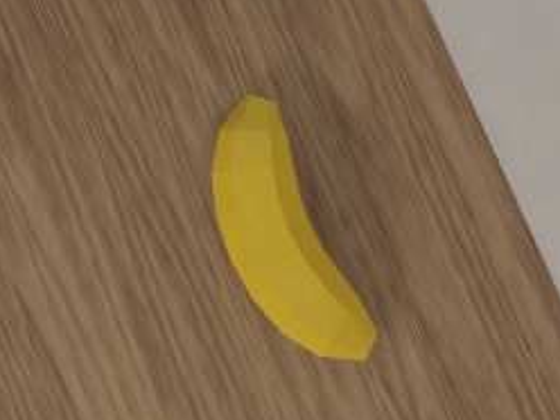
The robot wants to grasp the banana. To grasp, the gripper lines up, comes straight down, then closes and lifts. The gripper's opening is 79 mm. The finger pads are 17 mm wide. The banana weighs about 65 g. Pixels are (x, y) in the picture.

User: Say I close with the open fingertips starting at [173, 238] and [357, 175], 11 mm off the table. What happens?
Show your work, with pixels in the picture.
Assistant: Way in: clear.
The fingers overlap it by 19 mm from their tips.
Width at the pads: 35 mm
Once gripped, the pads press on it head-on.
Weight: about 65 g
Center of mass: [280, 237], 15 mm horizontally from the middle of where it's gripped
The pads can hold that.
Answer: It's held firmly, and lifts cleanly.
